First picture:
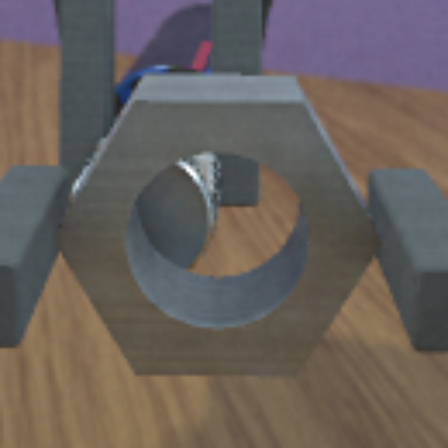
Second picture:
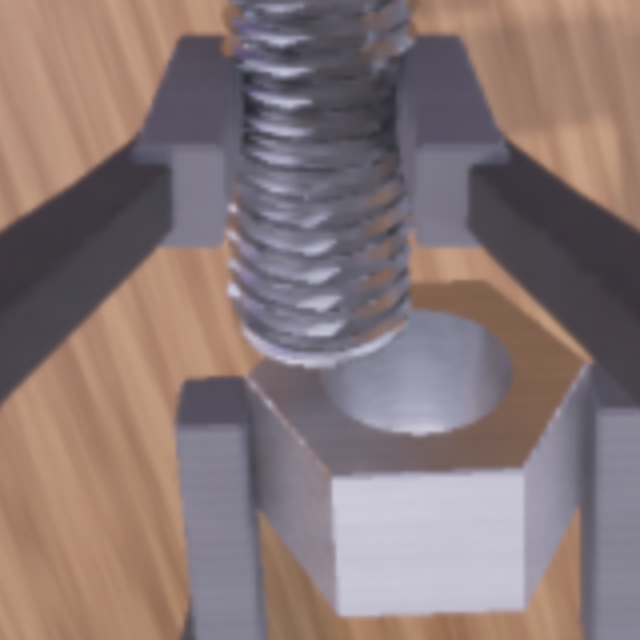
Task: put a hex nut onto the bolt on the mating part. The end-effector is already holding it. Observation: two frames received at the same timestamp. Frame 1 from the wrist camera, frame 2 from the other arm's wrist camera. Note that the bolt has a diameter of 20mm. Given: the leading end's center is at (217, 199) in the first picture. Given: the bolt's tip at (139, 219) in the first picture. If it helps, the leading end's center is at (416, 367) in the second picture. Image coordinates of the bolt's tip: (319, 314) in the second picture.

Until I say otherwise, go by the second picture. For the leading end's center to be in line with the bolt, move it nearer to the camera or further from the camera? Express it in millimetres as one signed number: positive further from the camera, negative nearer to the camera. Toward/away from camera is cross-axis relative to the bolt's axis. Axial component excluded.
3.6

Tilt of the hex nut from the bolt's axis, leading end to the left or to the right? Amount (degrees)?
left, 3°

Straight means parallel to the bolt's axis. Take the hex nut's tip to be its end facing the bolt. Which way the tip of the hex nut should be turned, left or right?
It should be turned to the right.
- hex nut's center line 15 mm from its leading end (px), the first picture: (217, 236)
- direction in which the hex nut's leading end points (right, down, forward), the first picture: [0.01, -0.20, 0.98]
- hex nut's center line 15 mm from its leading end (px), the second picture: (420, 481)
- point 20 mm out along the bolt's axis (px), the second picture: (319, 464)
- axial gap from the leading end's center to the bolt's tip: 3.9 mm
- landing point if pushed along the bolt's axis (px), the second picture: (417, 336)
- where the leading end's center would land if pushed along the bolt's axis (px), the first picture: (219, 191)

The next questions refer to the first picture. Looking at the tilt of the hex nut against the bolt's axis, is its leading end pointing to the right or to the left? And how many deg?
left, 3°

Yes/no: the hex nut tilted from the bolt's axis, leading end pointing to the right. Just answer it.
no
